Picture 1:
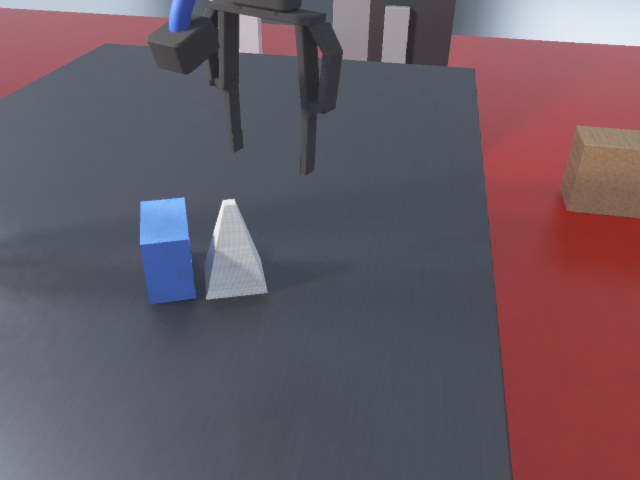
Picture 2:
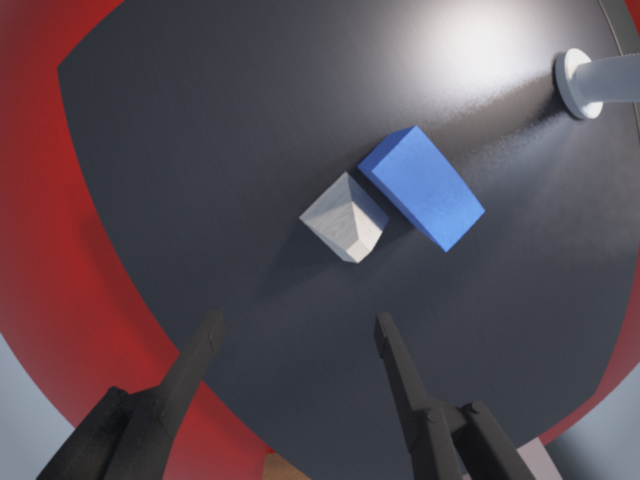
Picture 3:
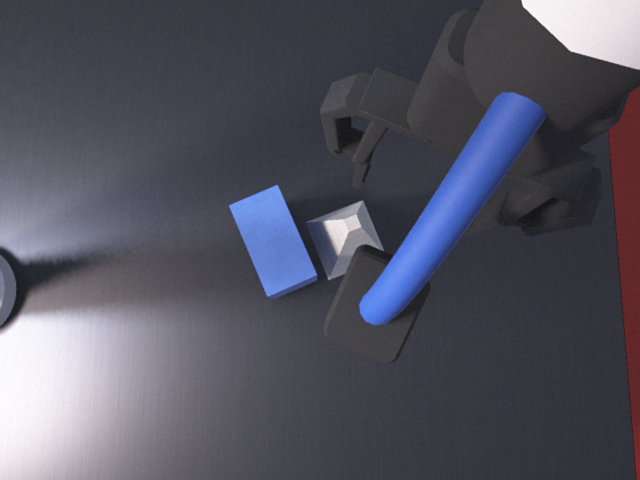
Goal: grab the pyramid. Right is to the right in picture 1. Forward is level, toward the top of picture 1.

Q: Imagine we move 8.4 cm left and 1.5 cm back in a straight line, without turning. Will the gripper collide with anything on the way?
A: No.
